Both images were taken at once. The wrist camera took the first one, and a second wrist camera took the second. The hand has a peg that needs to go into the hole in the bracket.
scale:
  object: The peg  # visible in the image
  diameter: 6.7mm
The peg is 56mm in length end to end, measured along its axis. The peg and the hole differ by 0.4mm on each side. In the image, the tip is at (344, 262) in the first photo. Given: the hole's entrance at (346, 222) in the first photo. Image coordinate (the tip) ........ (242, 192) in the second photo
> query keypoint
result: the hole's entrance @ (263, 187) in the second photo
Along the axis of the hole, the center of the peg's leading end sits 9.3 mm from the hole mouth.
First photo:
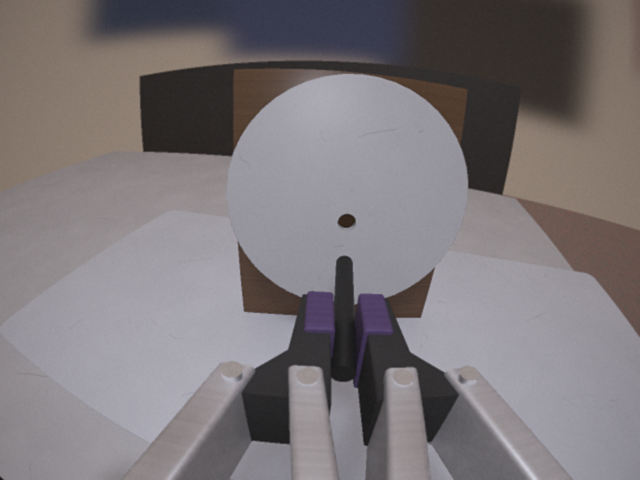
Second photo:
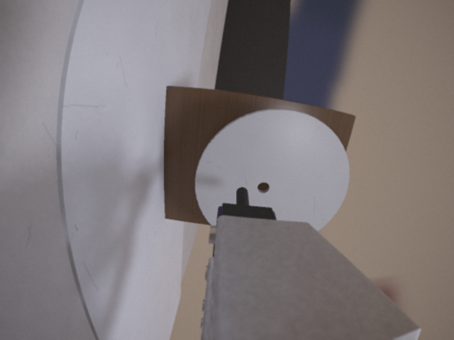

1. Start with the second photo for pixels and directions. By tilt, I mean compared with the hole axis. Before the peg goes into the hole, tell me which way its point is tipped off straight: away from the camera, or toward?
Away

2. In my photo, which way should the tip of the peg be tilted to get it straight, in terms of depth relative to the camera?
Toward the camera

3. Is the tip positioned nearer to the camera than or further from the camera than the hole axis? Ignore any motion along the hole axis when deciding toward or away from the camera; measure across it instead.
nearer

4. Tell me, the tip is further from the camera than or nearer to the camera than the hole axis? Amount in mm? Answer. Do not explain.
4.3 mm nearer

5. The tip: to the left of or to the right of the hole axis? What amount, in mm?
12.8 mm left

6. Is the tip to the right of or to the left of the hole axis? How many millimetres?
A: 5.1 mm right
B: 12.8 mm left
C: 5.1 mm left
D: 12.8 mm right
B
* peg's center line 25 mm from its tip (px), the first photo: (344, 301)
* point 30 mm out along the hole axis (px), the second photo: (269, 217)
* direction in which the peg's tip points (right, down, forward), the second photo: [0.03, -0.37, 0.93]
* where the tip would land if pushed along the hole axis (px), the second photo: (241, 184)
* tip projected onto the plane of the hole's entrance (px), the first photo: (342, 251)
